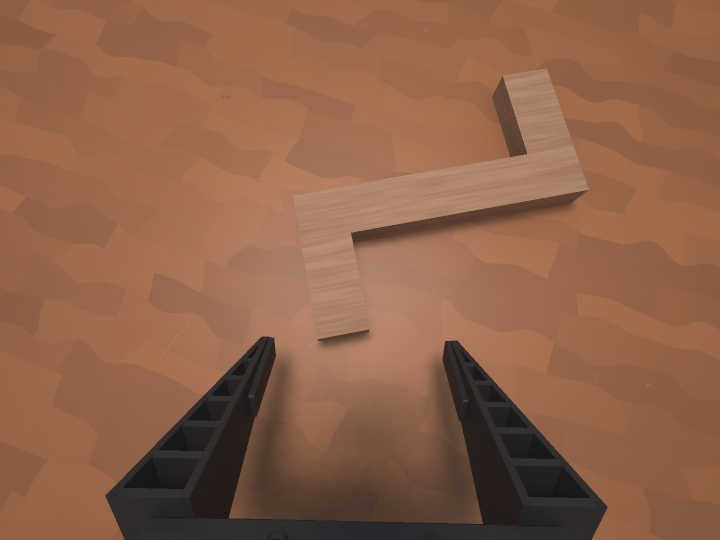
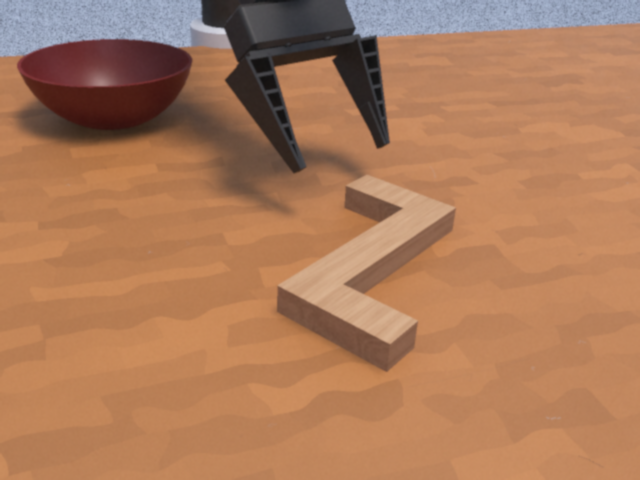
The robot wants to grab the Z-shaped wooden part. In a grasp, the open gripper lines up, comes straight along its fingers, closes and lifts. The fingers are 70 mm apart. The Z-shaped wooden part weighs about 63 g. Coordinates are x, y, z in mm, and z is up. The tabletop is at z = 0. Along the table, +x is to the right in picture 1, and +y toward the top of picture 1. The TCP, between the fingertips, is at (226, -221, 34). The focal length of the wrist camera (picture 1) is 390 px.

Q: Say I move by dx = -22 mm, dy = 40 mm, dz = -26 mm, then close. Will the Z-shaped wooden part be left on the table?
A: No.
